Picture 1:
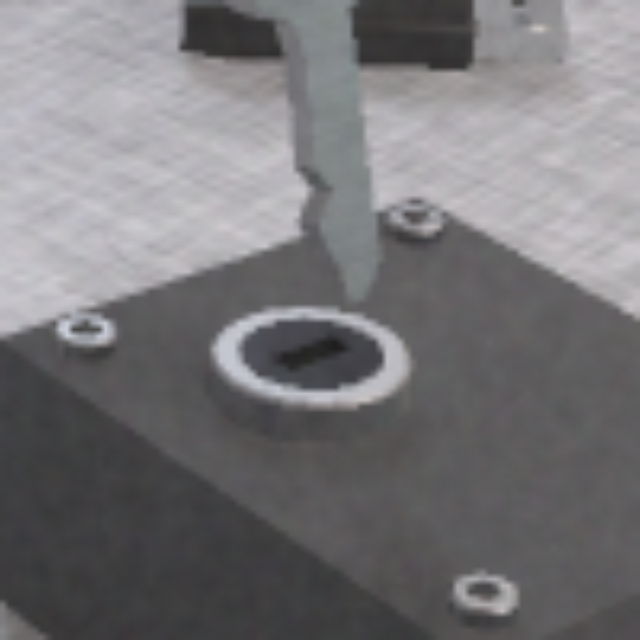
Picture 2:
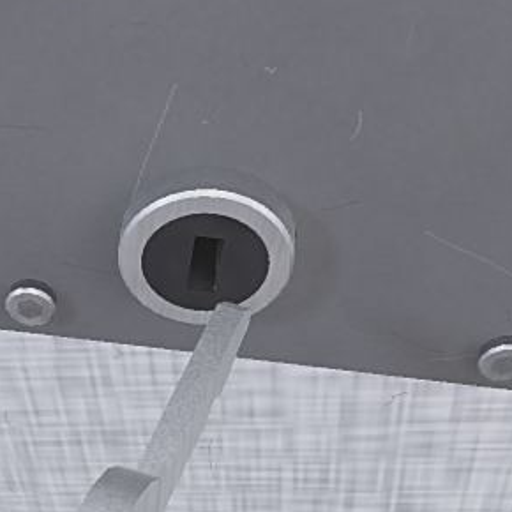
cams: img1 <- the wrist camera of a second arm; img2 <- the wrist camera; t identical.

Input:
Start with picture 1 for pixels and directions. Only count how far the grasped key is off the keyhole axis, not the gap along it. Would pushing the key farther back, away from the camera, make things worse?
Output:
No

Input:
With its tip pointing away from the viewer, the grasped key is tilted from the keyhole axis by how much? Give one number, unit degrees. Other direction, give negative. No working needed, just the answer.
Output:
-12.4

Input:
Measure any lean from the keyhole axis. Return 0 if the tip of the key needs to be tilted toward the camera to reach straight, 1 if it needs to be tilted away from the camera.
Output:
1

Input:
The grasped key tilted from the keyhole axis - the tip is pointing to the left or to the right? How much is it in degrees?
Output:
Right, 10.6 degrees

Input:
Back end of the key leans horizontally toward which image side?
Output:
Left

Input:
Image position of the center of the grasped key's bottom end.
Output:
(347, 299)

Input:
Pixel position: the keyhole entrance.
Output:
(311, 353)

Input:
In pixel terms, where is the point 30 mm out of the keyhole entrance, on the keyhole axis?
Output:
(330, 35)

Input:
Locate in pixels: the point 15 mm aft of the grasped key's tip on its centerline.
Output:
(324, 128)

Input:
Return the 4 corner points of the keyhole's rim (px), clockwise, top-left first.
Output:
(270, 358), (331, 336), (352, 349), (291, 371)

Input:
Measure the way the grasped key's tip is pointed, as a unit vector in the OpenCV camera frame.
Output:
[0.13, 0.98, 0.15]

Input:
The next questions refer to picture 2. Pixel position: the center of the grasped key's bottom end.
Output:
(237, 312)

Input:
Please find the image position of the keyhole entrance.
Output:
(204, 264)

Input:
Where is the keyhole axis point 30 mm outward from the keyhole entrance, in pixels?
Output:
(183, 510)

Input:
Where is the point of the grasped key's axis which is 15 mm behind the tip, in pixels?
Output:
(183, 424)

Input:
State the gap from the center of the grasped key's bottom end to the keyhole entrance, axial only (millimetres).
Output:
6.6 mm

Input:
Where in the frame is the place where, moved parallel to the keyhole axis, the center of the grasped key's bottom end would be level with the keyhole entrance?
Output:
(240, 264)

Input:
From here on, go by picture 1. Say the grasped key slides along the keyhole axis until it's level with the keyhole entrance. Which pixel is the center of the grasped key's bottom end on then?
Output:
(342, 368)

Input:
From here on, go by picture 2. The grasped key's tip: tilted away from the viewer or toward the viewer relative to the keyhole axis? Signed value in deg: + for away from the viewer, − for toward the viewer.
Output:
2.0

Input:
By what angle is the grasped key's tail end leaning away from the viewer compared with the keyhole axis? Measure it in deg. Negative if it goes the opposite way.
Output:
-2.0
